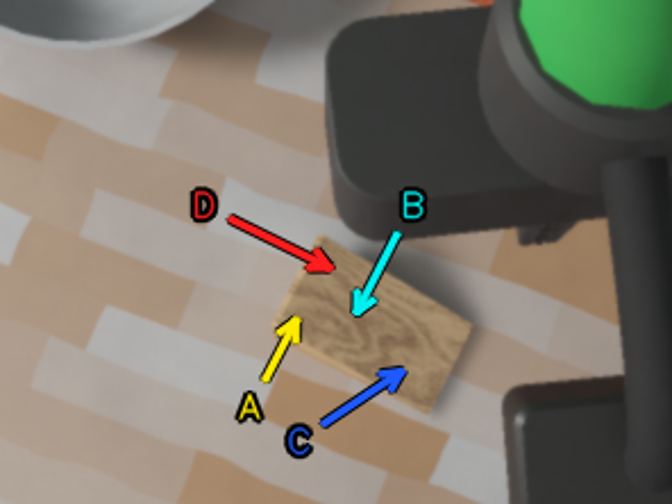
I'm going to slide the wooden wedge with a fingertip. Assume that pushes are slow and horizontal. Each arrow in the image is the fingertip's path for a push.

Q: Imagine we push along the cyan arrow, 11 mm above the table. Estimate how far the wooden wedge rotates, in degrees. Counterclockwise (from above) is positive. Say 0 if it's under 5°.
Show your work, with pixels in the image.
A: The push goes from [397, 234] to [356, 312].
In the image, it goes mostly down.
The center of mass is at [353, 317].
The push's line passes through the center of mass.
Pushing down, through the center of mass, slides it with almost no turn.
Answer: 0
